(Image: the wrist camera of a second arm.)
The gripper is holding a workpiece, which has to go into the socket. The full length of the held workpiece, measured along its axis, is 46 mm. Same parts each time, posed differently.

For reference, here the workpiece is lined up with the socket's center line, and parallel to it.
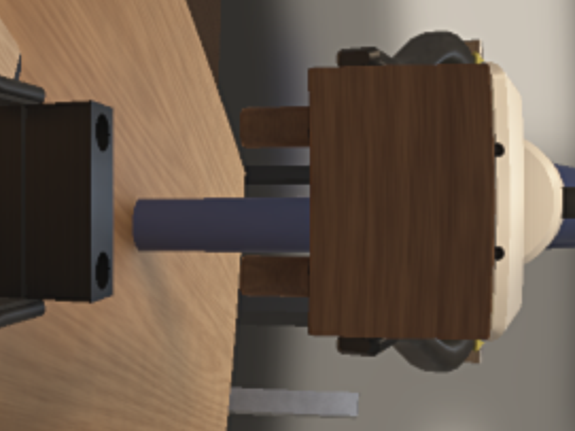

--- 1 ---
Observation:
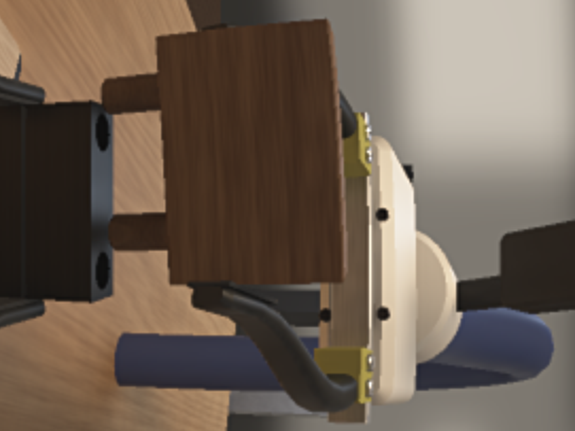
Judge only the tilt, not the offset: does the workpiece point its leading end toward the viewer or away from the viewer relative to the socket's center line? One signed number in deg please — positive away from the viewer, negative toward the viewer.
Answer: 0.0

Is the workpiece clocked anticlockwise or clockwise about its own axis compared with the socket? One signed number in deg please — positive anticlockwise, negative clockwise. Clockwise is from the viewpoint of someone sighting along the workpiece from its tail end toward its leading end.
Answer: +2.3

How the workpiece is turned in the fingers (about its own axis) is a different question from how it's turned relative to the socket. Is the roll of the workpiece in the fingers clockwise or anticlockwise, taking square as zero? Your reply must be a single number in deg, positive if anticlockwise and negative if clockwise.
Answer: +17.5
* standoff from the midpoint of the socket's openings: 1 mm
